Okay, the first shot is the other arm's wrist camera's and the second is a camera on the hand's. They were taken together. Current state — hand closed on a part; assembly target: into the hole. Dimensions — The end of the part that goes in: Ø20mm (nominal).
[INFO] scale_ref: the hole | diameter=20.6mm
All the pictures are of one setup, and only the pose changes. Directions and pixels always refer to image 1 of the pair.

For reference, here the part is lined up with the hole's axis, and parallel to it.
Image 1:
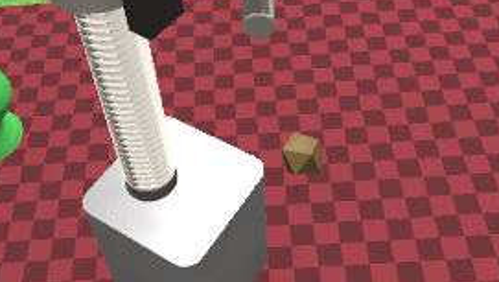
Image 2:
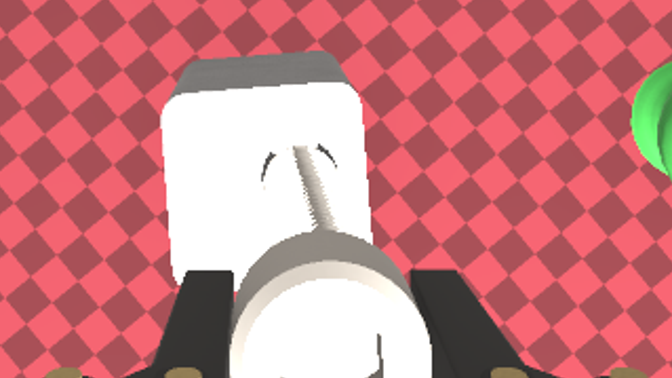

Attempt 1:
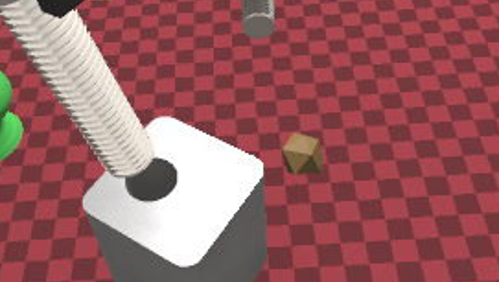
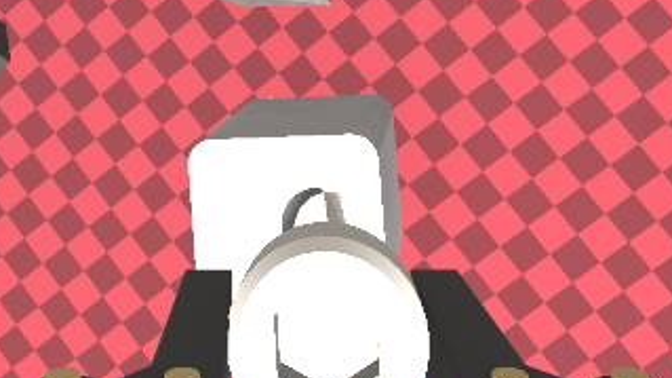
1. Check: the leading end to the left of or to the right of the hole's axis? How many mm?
left, 6 mm
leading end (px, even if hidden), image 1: (129, 156)
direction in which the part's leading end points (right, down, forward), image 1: [0.24, 0.61, 0.75]

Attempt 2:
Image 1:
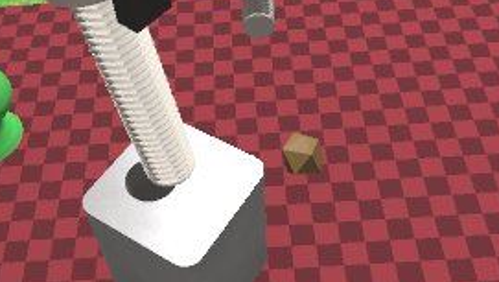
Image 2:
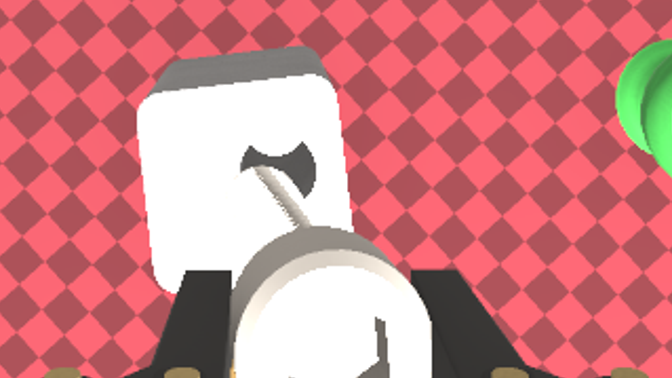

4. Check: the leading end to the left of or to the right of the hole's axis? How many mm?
right, 9 mm
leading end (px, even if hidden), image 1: (171, 167)
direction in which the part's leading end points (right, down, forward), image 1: [0.19, 0.67, 0.72]
